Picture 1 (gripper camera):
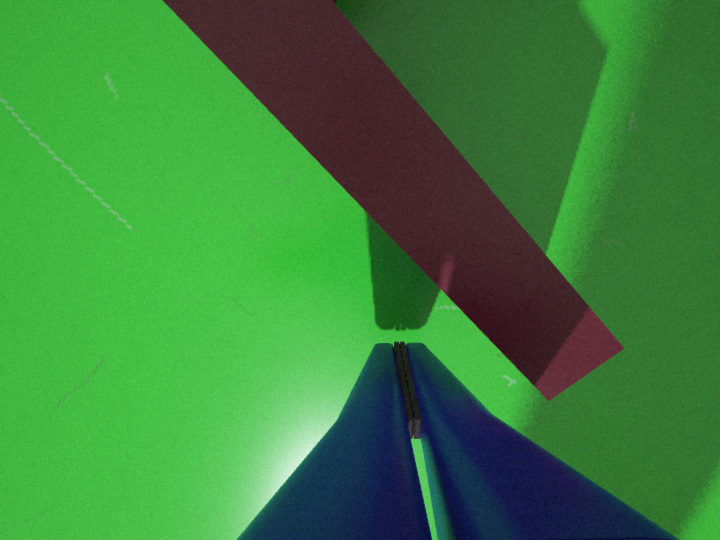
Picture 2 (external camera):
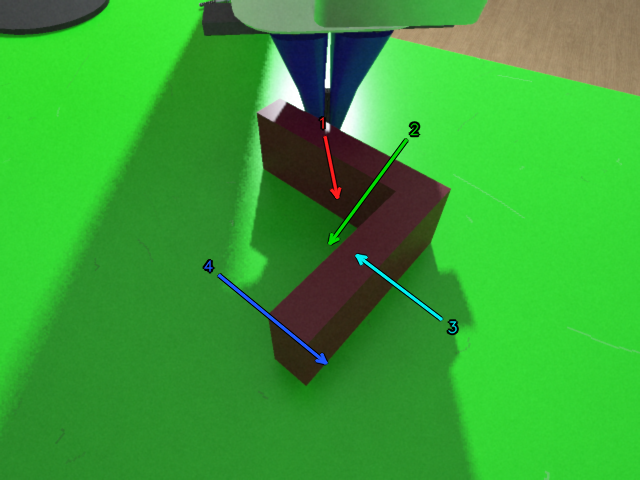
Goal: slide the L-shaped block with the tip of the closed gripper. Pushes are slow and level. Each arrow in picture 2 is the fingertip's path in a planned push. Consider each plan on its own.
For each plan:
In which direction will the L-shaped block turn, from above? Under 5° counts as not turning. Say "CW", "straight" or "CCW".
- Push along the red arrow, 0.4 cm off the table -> CCW
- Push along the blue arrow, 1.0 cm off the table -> CCW
